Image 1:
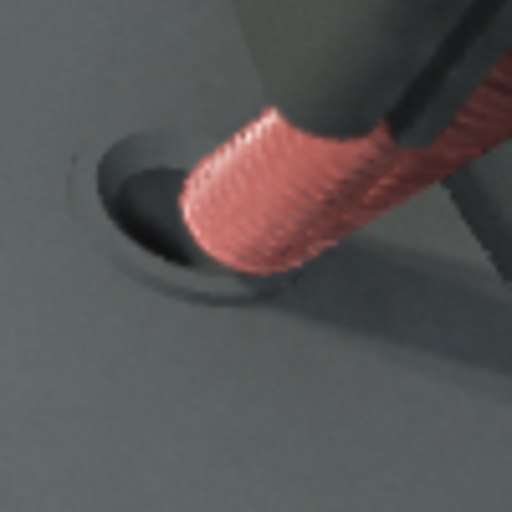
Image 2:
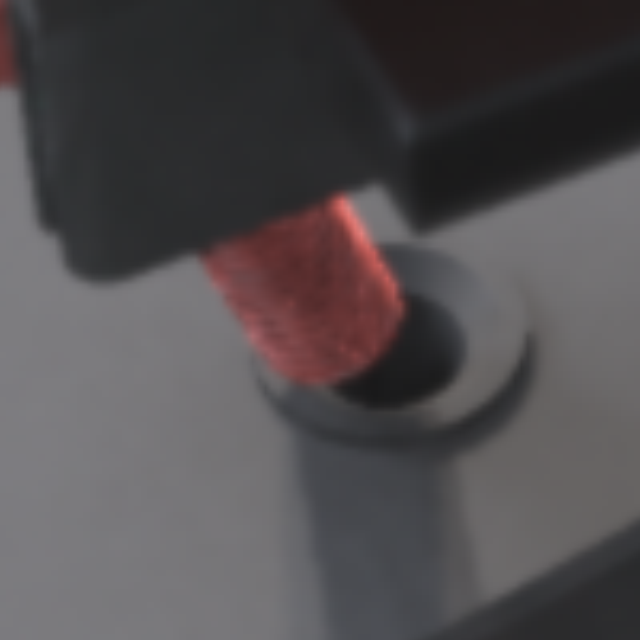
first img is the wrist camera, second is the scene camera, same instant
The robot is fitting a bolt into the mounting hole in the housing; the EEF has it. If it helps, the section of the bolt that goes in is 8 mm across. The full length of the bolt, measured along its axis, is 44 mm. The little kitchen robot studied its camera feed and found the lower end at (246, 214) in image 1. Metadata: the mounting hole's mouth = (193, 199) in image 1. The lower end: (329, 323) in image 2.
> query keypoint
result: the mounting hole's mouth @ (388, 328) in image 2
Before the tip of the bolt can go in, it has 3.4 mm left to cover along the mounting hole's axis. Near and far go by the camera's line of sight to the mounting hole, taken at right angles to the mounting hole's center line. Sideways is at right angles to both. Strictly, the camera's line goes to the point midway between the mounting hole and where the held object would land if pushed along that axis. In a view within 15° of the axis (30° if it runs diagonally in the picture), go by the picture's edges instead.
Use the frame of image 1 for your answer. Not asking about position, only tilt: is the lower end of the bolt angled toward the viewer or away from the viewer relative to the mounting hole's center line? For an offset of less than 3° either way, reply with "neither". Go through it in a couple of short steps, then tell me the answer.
Lower end at (246, 214)
10 mm back along its center line: (335, 153)
If it were straight, that would be at (320, 108)
The difference has a component of 27.9 px toward the viewer
At about 12.37 px/mm, that's 27.9 / 12.37 = 2.3 mm
Its back end leans asin(2.3 / 10) = 13° that way, so its lower end points away from the viewer
Answer: away

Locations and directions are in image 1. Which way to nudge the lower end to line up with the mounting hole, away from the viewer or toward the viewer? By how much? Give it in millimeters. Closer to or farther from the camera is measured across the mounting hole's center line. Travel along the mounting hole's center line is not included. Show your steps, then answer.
Image 1: lower end at (246, 214), mounting hole at (193, 199)
Image 2: lower end at (329, 323), mounting hole at (388, 328)
Let g be the gap along the axis, d the offset away from image 1's camera, and s the offset to the right in image 1
s ≈ 2.9 mm
In image 1 it looks 0.7 mm out along the axis: 0.7 g + 0.71 d - 0.01 s = 0.7
In image 2 it looks -3.0 mm across the axis (right is positive): 0.97 d - 0.26 s = -3.0
Solving: g = 3.4 mm, d = -2.3 mm
Answer: away, 2.3 mm

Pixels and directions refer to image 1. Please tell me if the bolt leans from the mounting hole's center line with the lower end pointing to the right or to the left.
left

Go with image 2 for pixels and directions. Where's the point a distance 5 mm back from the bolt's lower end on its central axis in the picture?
(299, 274)

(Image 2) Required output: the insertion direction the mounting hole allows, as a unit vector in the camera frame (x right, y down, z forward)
[-0.02, 0.63, 0.77]

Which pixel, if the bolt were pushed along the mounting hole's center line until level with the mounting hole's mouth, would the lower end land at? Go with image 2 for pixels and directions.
(333, 365)

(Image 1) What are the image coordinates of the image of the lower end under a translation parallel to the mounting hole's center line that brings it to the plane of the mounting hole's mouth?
(224, 246)
